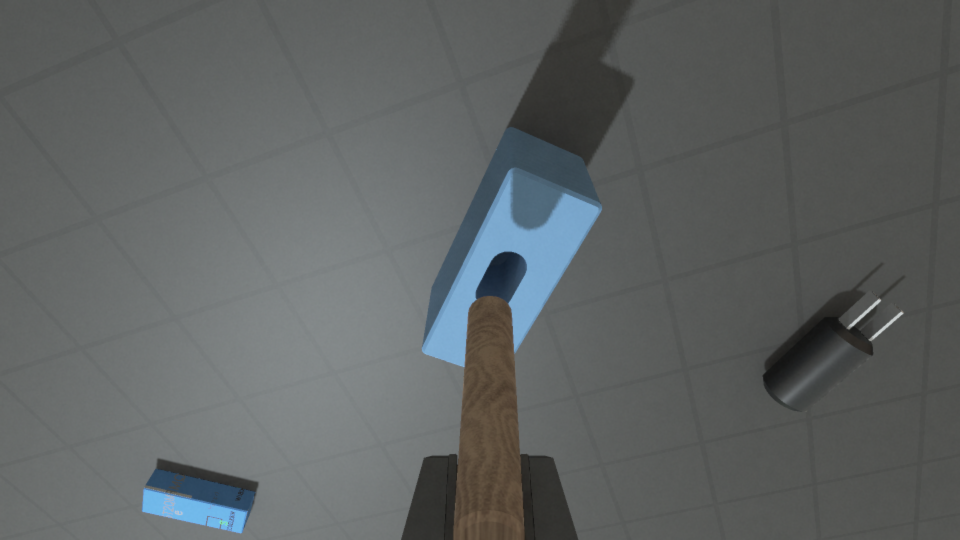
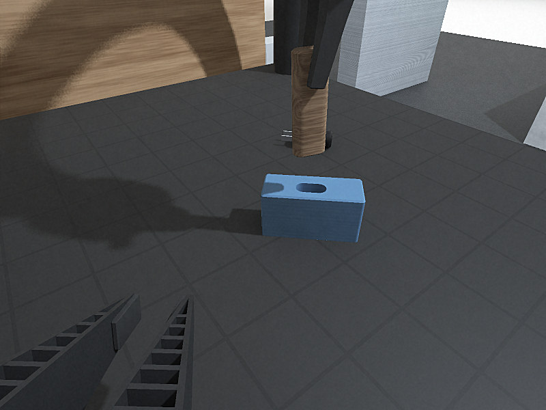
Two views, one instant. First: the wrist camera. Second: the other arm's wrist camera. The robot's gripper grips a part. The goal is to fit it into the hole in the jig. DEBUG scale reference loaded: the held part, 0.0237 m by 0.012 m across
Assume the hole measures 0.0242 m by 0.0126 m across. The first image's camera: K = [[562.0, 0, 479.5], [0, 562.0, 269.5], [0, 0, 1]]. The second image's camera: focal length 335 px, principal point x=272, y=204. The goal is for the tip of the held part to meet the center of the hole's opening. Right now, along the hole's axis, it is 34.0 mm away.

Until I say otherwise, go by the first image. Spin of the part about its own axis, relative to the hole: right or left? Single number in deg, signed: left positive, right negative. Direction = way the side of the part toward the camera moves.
+23
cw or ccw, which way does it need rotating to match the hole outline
cw
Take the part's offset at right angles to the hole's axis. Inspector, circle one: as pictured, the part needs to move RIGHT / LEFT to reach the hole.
Right
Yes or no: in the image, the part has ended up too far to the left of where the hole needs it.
Yes
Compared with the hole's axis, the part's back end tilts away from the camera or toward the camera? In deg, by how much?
toward, 2°
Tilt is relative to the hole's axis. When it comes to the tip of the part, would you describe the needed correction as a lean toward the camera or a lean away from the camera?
Toward
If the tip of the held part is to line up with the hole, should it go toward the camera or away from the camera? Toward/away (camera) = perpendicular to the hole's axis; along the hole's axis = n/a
away
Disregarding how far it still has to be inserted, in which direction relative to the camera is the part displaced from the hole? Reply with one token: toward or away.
toward
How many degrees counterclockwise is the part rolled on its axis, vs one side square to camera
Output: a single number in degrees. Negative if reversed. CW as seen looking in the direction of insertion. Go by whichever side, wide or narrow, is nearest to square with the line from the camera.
0
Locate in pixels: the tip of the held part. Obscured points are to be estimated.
x=489, y=329
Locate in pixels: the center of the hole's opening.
x=500, y=281
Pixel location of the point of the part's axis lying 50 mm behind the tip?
x=489, y=472
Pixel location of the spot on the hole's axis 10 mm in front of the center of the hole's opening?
x=501, y=298
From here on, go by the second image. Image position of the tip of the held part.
x=308, y=152
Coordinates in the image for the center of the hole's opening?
x=311, y=187
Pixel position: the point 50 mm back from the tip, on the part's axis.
x=310, y=81
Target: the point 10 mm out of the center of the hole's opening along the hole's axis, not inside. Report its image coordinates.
x=311, y=177
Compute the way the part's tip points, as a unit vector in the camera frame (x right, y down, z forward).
[0.05, 0.79, 0.62]
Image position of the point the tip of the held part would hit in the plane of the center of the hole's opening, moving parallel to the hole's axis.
x=306, y=191
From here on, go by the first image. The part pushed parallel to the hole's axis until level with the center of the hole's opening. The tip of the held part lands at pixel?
x=489, y=267
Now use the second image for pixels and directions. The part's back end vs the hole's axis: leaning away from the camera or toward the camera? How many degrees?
toward, 1°
